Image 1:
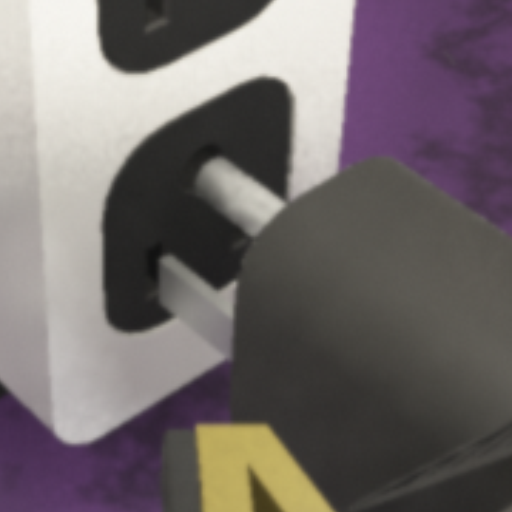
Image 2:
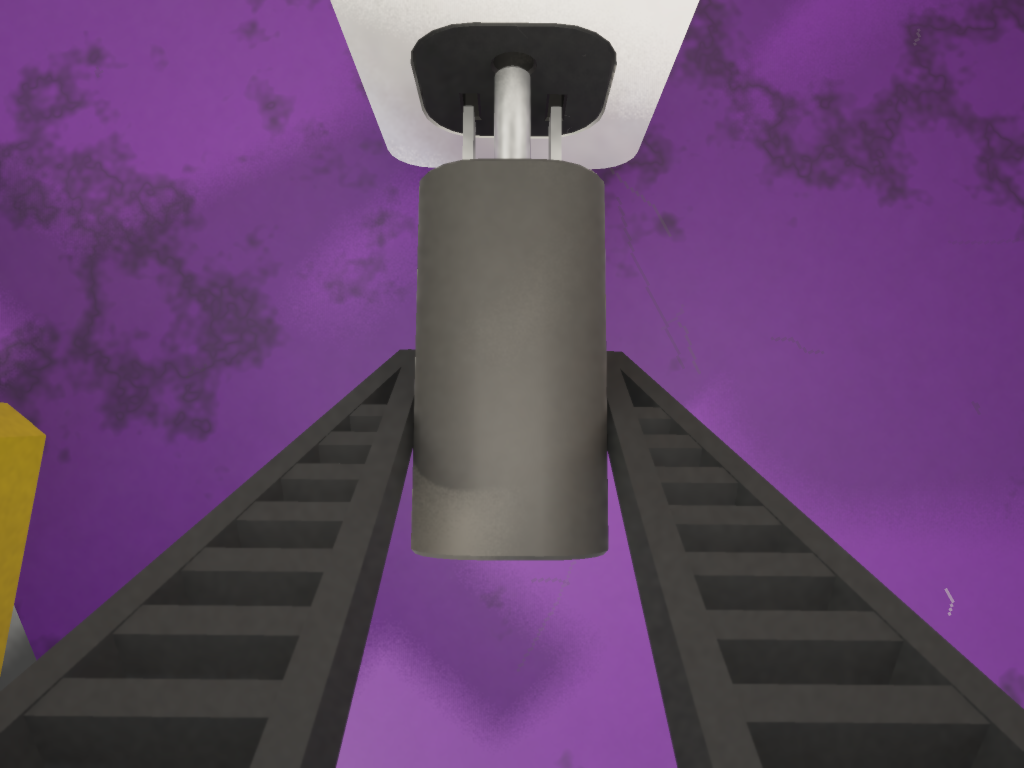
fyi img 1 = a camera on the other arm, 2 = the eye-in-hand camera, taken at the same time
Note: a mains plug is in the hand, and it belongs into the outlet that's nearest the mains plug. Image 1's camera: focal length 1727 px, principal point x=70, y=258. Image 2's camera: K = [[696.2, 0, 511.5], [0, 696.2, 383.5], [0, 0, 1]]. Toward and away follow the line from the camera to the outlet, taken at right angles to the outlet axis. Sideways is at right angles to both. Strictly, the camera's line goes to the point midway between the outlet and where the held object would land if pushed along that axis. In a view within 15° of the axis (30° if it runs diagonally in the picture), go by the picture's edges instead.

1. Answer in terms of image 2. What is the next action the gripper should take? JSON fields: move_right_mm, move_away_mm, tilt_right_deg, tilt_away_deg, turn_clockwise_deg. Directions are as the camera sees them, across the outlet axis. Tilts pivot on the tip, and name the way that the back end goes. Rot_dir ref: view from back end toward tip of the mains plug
{"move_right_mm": 0.1, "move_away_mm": 0.0, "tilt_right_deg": 0, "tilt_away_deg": 0, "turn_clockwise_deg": 0}
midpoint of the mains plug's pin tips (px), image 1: x=207, y=216
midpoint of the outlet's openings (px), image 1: x=201, y=210
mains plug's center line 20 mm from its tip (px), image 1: x=337, y=316
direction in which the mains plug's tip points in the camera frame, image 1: [-0.62, -0.52, 0.59]
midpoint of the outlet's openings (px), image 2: x=513, y=89
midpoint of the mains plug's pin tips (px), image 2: x=512, y=96
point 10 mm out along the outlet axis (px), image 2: x=512, y=156
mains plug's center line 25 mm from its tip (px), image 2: x=511, y=267
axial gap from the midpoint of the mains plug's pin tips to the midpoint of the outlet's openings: 1.2 mm
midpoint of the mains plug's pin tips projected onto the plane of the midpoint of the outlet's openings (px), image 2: x=512, y=89
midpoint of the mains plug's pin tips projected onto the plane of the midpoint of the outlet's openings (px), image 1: x=199, y=211
